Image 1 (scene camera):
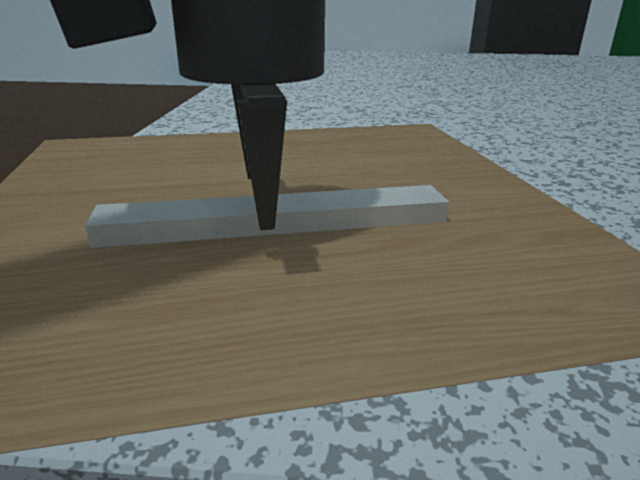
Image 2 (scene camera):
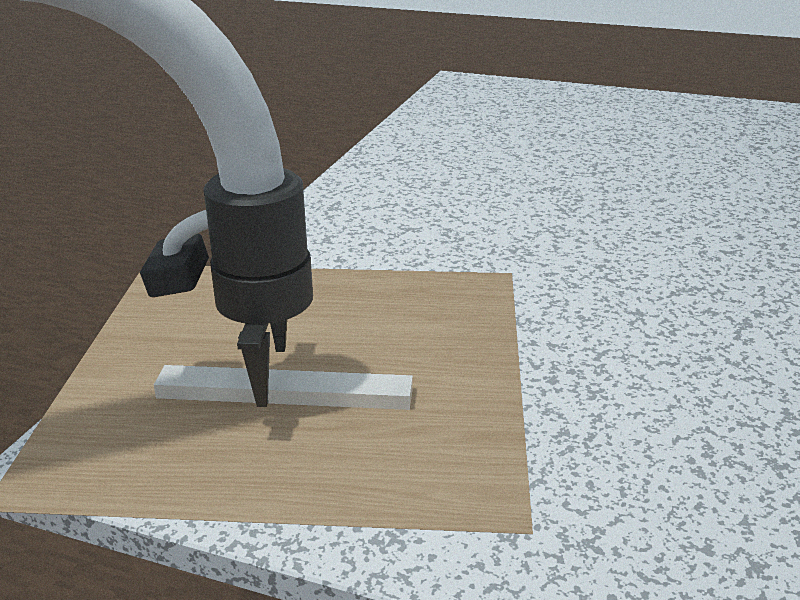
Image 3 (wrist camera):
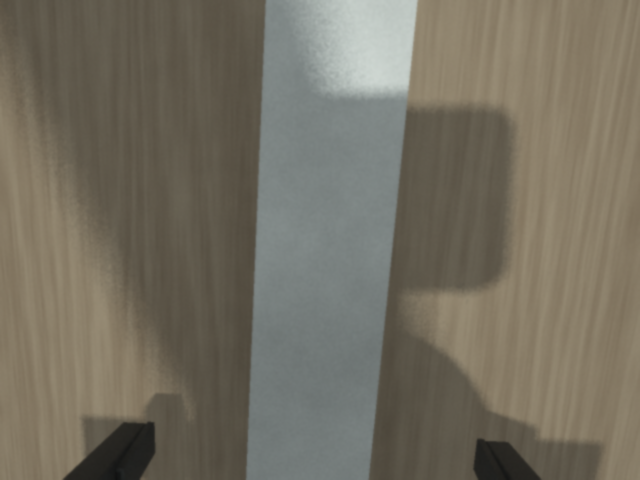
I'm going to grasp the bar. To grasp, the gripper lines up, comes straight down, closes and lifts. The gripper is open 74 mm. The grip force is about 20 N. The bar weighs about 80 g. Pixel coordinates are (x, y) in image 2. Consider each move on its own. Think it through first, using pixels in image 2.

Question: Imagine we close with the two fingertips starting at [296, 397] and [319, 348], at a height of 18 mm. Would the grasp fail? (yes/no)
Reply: Way in: clear.
Between the pads: nothing. They close 4 mm short of it.
Answer: yes

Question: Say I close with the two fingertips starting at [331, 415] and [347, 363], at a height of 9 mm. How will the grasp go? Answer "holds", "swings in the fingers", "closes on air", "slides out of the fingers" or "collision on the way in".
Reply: Way in: clear.
The fingers overlap it by 5 mm from their tips.
Width at the pads: 28 mm
Once gripped, the pads press on it head-on.
Weight: about 80 g
Center of mass: [284, 386], 48 mm horizontally from the middle of where it's gripped
The pads can hold that.
Answer: holds

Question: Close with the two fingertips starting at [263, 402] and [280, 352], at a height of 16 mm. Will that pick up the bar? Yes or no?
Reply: Way in: clear.
Between the pads: nothing. They close 3 mm short of it.
Answer: No

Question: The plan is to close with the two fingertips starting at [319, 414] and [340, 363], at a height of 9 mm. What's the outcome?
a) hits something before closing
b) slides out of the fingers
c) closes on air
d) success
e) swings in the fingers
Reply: Way in: clear.
The fingers overlap it by 5 mm from their tips.
Width at the pads: 29 mm
Once gripped, the pads press on it about 5° from head-on.
Weight: about 80 g
Center of mass: [284, 386], 40 mm horizontally from the middle of where it's gripped
The pads can hold that.
Answer: d

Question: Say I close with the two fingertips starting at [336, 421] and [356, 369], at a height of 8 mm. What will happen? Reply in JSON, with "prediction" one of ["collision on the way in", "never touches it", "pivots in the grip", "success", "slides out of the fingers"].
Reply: Way in: clear.
The fingers overlap it by 6 mm from their tips.
Width at the pads: 29 mm
Once gripped, the pads press on it head-on.
Weight: about 80 g
Center of mass: [284, 386], 56 mm horizontally from the middle of where it's gripped
The pads can hold that.
Answer: {"prediction": "success"}
